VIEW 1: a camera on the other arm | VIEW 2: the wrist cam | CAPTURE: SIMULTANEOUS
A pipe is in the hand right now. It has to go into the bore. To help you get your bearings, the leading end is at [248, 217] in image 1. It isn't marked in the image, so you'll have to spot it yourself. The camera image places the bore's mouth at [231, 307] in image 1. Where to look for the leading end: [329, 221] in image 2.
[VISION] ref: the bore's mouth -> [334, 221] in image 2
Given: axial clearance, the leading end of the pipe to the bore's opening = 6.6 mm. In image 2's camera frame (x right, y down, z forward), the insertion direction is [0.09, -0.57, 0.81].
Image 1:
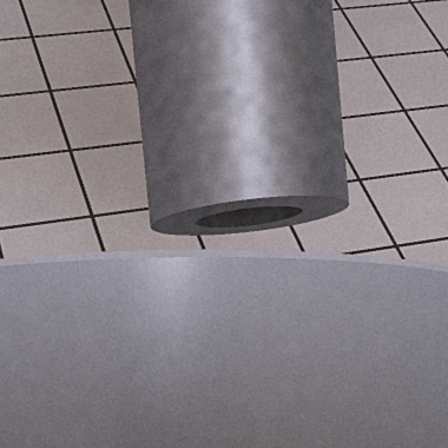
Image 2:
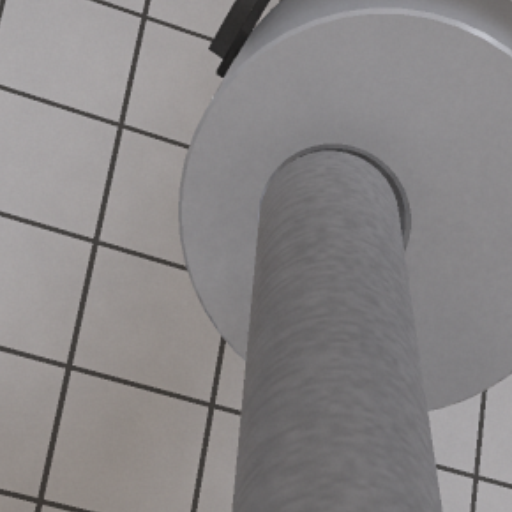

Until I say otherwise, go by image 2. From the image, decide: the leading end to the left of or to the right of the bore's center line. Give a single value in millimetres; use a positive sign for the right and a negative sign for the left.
-0.6
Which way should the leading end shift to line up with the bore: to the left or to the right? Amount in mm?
Right, 0.6 mm
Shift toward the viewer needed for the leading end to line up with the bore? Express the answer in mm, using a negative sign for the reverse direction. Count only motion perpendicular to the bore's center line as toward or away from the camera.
-2.2
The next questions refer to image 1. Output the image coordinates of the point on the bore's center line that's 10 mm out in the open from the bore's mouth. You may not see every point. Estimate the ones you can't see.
[229, 178]
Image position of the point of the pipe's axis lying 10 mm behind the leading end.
[236, 84]
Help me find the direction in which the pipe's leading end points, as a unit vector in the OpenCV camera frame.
[0.10, 0.99, 0.05]
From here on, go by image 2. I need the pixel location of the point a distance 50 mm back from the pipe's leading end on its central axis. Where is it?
[335, 445]
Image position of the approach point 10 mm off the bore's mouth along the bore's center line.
[326, 253]
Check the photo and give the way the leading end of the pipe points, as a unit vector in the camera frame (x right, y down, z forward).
[0.00, -0.58, 0.81]
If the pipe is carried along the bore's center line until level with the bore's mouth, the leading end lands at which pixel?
[333, 201]
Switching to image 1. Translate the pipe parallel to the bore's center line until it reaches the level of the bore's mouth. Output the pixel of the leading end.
[249, 303]
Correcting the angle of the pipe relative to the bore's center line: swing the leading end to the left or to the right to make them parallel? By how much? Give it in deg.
Left, 4 degrees
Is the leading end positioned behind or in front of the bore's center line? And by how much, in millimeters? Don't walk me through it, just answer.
In front, 1.8 mm
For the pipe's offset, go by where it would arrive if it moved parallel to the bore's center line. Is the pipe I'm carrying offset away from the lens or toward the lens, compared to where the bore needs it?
It's offset toward the lens.
